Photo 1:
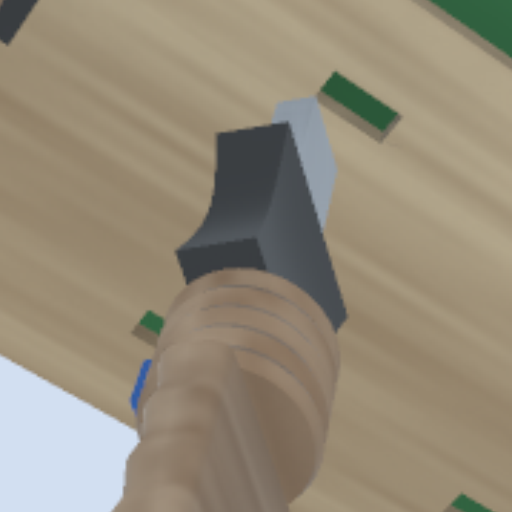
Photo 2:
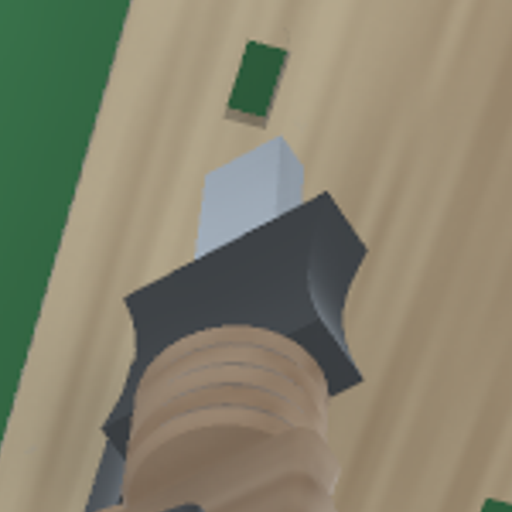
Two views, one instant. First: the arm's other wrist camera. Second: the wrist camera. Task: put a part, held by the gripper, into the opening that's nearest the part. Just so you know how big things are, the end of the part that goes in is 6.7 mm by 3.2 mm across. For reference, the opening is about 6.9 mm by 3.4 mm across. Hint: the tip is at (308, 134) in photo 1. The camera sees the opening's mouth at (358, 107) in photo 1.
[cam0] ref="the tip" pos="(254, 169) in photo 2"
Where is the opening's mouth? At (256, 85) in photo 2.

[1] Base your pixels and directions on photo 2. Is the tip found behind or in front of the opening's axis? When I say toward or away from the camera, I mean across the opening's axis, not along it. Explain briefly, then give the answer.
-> Photo 2: tip at (254, 169), opening at (256, 85)
Photo 1: tip at (308, 134), opening at (358, 107)
Let g be the gap along the axis, d the offset away from photo 2's camera, and s the offset to the right in photo 2
s ≈ -0.3 mm
In photo 2 it looks 6.3 mm out along the axis: 0.45 g + 0.89 d = 6.3
In photo 1 it looks 3.0 mm out along the axis: 0.5 g - 0.08 d + 0.86 s = 3.0
Solving: g = 7.1 mm, d = 3.5 mm
So: Behind
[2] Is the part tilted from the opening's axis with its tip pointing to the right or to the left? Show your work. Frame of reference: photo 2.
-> Tip at (254, 169)
30 mm back along its center line: (232, 388)
If it were straight, that would be at (258, 387)
The difference has a component of 26.0 px to the left
At about 15.24 px/mm, that's 26.0 / 15.24 = 1.7 mm
Its tail end leans asin(1.7 / 30) = 3° that way, so its tip points to the right
So: Right
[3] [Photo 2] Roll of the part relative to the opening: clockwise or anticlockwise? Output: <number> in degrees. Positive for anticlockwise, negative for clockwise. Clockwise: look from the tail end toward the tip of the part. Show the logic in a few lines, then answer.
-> Across its tip, its midline runs from (217, 189) to (292, 149)
Matched to the opening, that would run from (242, 207) to (267, 131)
So it's rolled about 42° clockwise
So: -42
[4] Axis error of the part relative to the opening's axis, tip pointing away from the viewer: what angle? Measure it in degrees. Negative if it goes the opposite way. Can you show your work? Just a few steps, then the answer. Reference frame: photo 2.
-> Tip at (254, 169)
30 mm back along its center line: (232, 388)
If it were straight, that would be at (258, 387)
The difference has a component of 1.4 px away from the viewer
At about 12.79 px/mm, that's 1.4 / 12.79 = 0.1 mm
Its tail end leans asin(0.1 / 30) = 0° that way
So: 0
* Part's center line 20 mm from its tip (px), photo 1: (275, 260)
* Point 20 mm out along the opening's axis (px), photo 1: (329, 237)
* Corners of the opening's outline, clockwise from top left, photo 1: (334, 70), (403, 116), (380, 143), (312, 99)
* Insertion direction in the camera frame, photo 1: [0.01, -0.62, 0.79]
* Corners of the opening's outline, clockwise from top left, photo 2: (248, 39), (291, 51), (265, 129), (222, 118)
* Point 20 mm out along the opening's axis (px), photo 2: (259, 213)
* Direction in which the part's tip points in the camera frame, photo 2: [0.09, -0.54, 0.83]
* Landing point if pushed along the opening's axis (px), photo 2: (254, 125)
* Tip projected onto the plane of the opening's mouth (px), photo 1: (319, 91)
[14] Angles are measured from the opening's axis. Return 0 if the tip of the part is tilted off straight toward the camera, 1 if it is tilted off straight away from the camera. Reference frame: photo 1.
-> 1
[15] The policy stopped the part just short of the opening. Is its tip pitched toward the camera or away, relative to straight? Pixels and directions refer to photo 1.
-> Its tip is pitched away from the camera.
